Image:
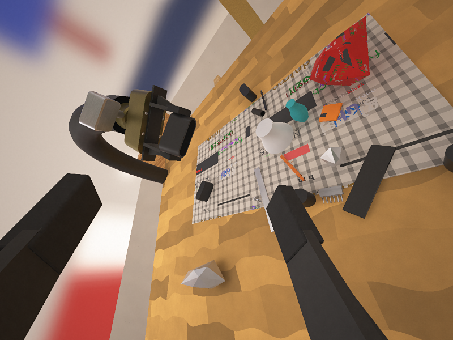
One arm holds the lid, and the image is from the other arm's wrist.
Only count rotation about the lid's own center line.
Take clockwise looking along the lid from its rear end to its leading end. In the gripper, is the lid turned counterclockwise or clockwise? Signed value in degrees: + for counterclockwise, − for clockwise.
+16.5
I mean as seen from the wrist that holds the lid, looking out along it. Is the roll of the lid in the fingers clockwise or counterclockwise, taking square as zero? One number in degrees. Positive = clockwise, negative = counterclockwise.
-16.5
